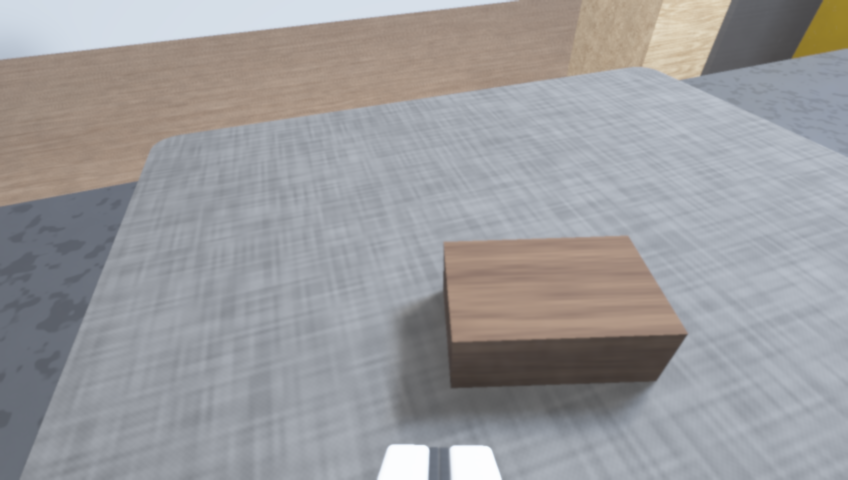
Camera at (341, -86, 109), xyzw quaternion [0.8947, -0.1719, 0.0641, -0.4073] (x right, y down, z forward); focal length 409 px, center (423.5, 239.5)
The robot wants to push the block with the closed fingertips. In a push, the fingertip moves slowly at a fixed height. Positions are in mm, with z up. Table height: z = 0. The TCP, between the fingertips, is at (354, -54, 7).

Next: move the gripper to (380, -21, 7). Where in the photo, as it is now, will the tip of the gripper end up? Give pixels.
(475, 326)

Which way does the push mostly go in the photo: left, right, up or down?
up

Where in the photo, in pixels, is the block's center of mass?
(544, 307)

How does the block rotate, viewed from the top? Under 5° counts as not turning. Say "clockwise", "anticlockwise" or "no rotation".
clockwise

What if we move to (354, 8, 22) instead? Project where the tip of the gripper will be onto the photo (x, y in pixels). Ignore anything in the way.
(361, 253)
